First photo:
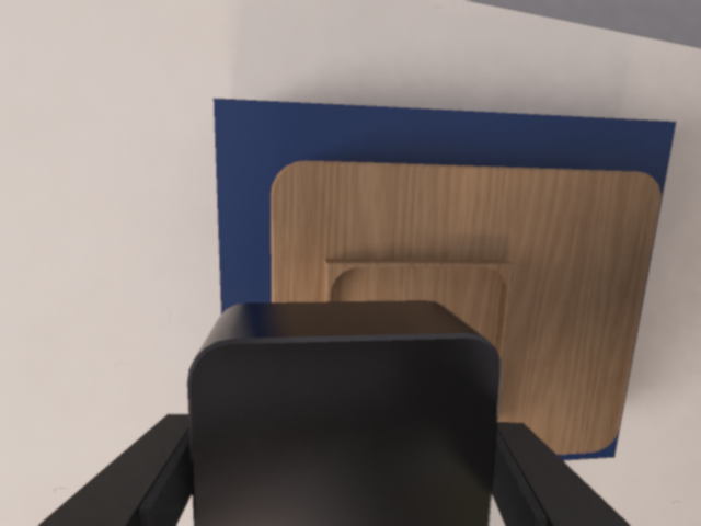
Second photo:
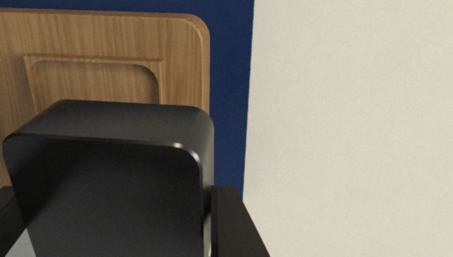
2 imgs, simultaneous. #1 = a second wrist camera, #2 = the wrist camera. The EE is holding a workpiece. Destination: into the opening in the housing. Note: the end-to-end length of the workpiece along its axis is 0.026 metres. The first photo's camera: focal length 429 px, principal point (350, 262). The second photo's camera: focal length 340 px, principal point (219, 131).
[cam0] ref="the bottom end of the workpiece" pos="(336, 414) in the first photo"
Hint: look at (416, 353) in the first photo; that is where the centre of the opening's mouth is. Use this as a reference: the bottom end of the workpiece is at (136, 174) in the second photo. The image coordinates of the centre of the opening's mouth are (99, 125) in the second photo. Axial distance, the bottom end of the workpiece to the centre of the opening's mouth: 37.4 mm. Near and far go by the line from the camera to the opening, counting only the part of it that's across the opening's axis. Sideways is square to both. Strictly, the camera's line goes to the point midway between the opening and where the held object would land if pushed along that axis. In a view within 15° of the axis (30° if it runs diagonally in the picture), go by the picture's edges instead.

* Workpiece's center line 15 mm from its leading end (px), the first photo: (343, 450)
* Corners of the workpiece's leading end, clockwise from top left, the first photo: (215, 305), (452, 302), (440, 507), (223, 524)
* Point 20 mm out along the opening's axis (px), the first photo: (435, 381)
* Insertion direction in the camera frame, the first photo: [-0.13, -0.21, 0.97]
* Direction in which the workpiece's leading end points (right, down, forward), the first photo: [-0.13, -0.16, 0.98]
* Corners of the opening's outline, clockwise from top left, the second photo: (25, 59), (157, 65), (164, 183), (50, 174)
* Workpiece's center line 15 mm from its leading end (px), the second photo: (122, 199)
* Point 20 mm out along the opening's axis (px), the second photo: (78, 143)
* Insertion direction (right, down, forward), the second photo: [0.11, -0.41, 0.91]
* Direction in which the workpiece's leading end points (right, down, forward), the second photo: [0.11, -0.46, 0.88]
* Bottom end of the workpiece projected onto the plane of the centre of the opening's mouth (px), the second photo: (163, 132)
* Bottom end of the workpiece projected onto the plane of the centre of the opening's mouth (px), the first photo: (326, 351)
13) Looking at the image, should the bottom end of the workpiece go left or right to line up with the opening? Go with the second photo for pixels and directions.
Left
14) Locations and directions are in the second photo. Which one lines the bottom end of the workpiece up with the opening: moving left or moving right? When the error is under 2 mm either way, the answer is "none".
Left
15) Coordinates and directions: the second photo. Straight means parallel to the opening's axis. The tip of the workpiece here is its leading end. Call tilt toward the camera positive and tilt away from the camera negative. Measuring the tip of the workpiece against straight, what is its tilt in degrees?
+2°
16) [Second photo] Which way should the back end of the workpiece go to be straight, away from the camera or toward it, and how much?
Toward the camera, 2 degrees.
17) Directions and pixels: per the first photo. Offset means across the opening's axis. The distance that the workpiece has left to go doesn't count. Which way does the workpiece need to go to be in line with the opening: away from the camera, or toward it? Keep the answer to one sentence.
It needs to go away from the camera.
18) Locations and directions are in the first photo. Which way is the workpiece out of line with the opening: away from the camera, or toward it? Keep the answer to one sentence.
It is out of line toward the camera.
